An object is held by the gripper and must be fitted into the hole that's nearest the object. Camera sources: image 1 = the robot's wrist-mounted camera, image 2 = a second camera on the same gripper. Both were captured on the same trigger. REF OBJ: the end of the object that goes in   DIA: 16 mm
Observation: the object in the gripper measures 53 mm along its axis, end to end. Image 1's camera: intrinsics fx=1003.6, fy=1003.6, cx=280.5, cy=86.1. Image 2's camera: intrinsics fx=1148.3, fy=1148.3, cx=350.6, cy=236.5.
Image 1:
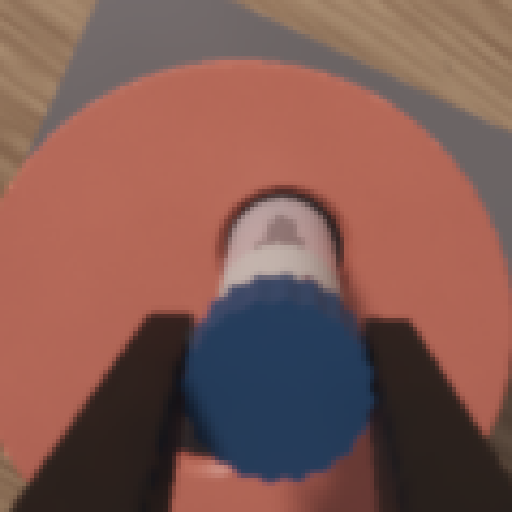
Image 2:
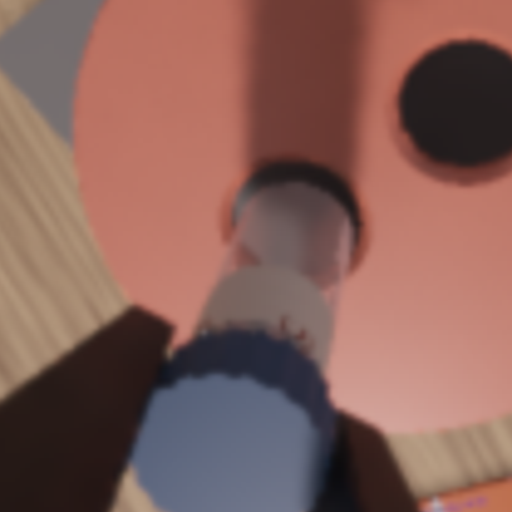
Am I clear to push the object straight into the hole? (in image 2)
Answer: Yes. It's lined up and straight, so guide it straight in.
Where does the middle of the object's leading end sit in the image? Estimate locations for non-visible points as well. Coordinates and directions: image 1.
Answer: [281, 247]
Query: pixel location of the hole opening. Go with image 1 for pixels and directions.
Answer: [284, 252]
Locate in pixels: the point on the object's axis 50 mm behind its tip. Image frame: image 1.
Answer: [278, 381]
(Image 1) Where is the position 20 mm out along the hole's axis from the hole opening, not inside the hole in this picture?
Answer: [284, 295]
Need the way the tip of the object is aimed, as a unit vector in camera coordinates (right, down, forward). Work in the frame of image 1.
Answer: [0.01, -0.13, 0.99]
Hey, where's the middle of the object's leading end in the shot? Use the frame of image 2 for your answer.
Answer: [296, 232]
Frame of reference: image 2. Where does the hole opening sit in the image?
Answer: [295, 225]
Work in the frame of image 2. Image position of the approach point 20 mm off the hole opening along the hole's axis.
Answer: [274, 292]
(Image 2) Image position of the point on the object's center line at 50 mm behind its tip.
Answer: [232, 443]
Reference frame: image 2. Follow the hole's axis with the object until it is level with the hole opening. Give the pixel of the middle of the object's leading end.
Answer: [296, 232]
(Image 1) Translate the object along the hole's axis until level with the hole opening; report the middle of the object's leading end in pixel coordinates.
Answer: [281, 247]
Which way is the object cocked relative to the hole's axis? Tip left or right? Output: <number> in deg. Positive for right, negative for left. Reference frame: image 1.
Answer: 0
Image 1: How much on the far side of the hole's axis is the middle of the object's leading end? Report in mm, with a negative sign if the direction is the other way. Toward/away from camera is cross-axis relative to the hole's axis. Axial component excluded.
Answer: -1
